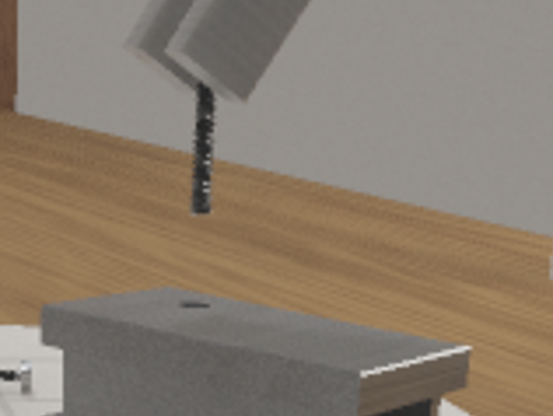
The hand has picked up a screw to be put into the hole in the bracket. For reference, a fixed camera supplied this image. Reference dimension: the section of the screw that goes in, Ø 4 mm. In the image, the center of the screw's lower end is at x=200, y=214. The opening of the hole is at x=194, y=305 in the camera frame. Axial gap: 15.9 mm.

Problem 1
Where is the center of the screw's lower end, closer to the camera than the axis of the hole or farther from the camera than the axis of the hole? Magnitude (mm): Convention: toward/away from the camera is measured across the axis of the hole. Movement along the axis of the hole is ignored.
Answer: Unclear from this view: probably between 10.0 mm closer and 5.0 mm farther. I'd look again from closer, or from another side.
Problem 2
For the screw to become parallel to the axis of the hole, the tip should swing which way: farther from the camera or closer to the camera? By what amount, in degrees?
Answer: Hard to tell from this view: probably between 14° closer and 23° farther. I'd look again from closer, or from another side.
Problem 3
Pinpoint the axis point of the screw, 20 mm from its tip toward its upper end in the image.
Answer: x=206, y=93
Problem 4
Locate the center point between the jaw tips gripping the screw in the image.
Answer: x=182, y=74
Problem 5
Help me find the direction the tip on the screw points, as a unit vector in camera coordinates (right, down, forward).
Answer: [-0.07, 0.94, 0.32]
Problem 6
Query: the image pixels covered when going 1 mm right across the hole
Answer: 5.7
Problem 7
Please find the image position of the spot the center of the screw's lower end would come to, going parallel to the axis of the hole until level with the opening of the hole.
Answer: x=195, y=305
